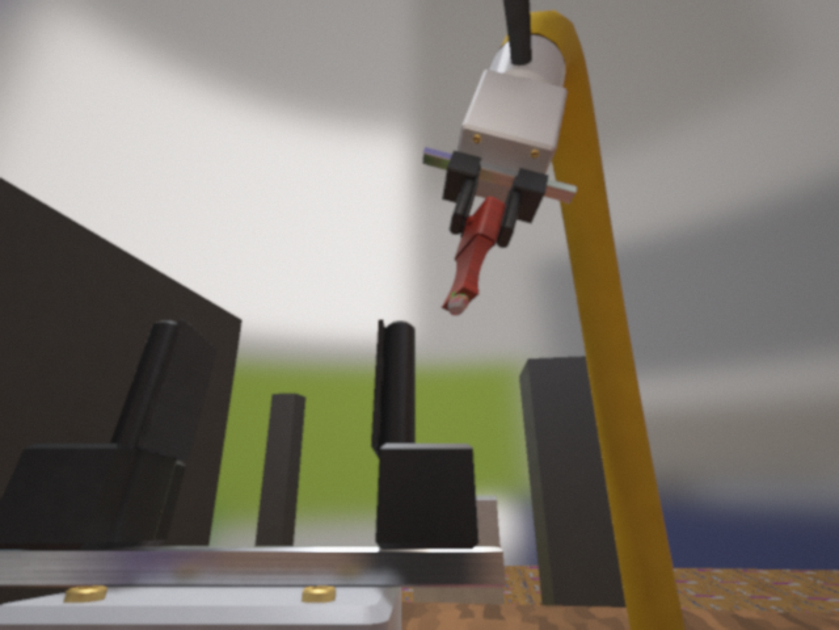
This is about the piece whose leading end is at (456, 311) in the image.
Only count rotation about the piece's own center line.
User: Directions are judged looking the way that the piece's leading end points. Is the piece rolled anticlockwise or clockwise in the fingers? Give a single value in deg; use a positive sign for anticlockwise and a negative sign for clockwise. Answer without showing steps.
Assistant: 17.9
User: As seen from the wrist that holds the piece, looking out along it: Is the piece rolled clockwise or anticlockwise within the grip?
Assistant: Anticlockwise
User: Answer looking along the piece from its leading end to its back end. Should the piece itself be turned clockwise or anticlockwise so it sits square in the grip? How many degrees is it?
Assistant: Anticlockwise, 17.9°
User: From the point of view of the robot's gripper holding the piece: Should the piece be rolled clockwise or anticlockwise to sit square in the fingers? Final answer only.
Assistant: Clockwise
